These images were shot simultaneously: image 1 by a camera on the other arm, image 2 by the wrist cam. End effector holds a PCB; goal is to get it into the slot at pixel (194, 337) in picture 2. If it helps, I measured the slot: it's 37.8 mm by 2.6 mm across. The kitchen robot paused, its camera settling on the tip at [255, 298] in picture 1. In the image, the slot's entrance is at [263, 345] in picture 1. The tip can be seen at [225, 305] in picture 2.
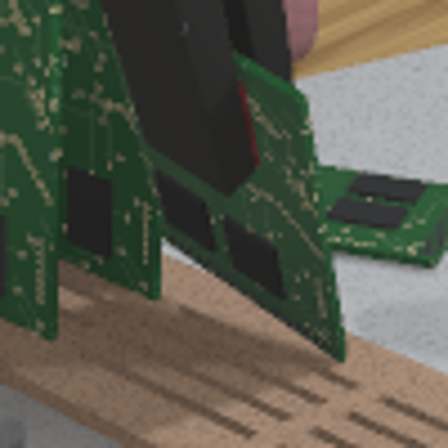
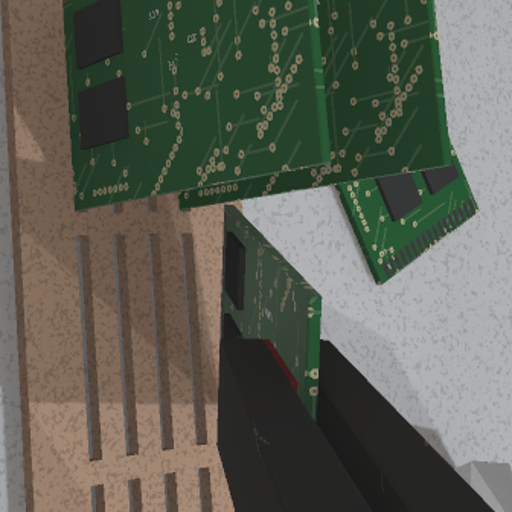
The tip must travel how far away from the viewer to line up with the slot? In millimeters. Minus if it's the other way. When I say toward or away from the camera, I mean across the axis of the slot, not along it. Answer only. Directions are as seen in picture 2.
-3

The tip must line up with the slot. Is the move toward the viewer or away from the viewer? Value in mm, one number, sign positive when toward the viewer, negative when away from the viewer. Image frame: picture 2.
3

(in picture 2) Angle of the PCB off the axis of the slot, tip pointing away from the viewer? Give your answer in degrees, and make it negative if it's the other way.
31

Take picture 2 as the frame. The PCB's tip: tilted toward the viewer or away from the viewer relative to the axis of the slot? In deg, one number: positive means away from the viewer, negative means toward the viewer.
31

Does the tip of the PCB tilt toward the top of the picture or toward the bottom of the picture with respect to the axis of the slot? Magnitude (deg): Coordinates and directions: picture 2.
Up, 16°

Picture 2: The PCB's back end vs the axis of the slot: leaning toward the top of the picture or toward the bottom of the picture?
Down
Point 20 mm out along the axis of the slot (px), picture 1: [270, 226]
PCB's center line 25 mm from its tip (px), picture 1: [235, 208]
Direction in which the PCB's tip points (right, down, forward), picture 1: [0.15, 0.53, 0.83]
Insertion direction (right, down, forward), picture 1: [-0.03, 0.91, 0.42]
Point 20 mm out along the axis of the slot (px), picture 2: [268, 337]
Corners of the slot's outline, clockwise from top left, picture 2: [181, 233], [192, 232], [207, 444], [196, 445]
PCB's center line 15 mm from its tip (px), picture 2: [239, 329]
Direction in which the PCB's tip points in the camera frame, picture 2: [0.01, -0.12, 0.99]
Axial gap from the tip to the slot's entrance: 5 mm
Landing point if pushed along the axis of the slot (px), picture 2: [207, 306]
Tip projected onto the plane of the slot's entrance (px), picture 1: [253, 327]

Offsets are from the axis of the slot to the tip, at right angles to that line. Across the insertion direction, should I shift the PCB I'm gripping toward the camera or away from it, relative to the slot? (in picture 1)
I should shift it toward the camera.

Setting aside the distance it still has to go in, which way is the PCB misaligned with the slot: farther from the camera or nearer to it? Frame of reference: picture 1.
Farther
